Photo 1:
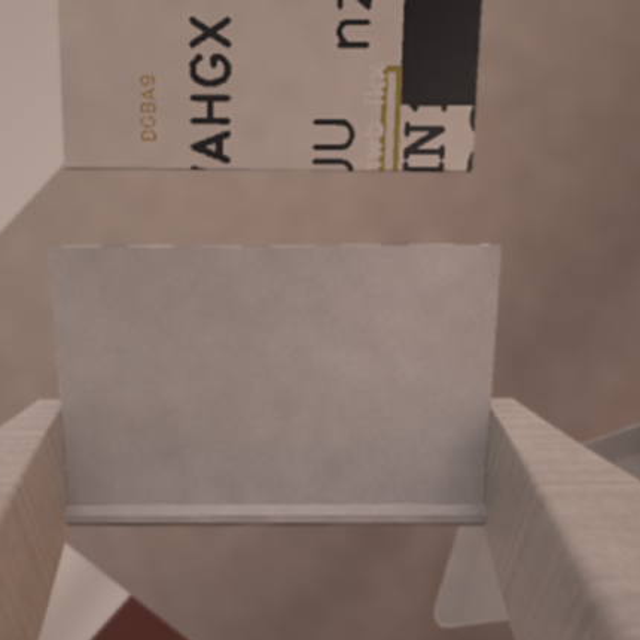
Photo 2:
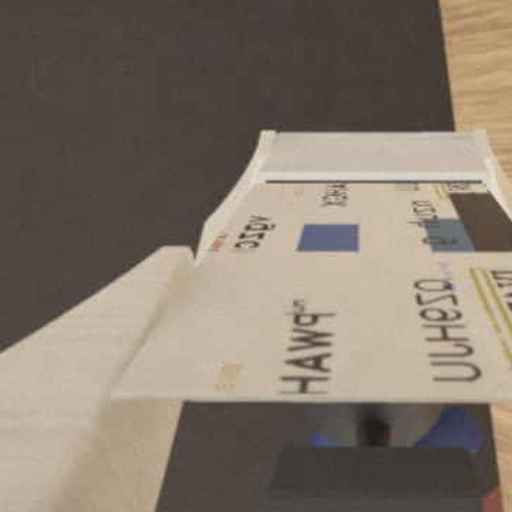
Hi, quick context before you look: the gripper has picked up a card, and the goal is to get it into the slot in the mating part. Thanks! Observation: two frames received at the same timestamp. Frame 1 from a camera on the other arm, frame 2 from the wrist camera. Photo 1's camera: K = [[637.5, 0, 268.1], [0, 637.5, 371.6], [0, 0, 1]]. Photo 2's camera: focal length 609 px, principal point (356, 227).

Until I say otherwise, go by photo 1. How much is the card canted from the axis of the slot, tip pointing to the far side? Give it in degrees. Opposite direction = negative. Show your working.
If it were straight, the card would be seen about 95° from end-on
It's seen about 98° from end-on
Its back end leans 98 - 95 = 3° to the far side, so its tip points to the near side
Answer: -3
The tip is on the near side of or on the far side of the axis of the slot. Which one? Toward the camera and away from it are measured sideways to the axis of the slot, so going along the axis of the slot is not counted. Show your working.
Photo 1: tip at (267, 170), slot at (274, 245)
Photo 2: tip at (369, 185), slot at (373, 182)
Let g be the gap along the axis, d the offset away from photo 1's camera, and s the offset to the right in photo 1
s ≈ -0.9 mm
In photo 1 it looks 9.8 mm out along the axis: 1.0 g + 0.01 d = 9.8
In photo 2 it looks 0.7 mm out along the axis: 0.3 g - 0.96 d - 0.01 s = 0.7
Solving: g = 9.8 mm, d = 2.3 mm
Answer: Far side
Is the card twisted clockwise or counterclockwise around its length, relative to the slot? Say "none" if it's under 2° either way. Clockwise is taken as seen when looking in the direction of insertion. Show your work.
Across its tip, its midline runs from (75, 169) to (460, 172)
Matched to the slot, that would run from (75, 169) to (459, 172)
So it's rolled about 1° clockwise
Answer: none
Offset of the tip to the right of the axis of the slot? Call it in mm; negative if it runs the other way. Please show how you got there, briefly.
Tip at (267, 170), slot at (274, 245)
Gap along the axis ≈ 9.8 mm
Pushed straight in, it lands at (267, 245)
Its miss has a component of 6.9 px left
Scale that way ≈ 7.43 px/mm
Offset = 6.9 / 7.43 = 0.9 mm
Answer: -0.9
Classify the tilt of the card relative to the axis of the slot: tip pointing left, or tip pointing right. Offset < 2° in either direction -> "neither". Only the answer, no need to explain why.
neither
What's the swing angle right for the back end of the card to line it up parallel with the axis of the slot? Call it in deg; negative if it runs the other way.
-1
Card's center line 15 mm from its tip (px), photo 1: (268, 50)
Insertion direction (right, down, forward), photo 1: [0.01, 0.98, 0.21]
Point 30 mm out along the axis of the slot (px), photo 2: (373, 225)
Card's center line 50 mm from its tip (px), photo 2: (371, 265)
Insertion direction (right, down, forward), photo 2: [0.03, -0.37, 0.93]
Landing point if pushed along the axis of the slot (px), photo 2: (369, 173)
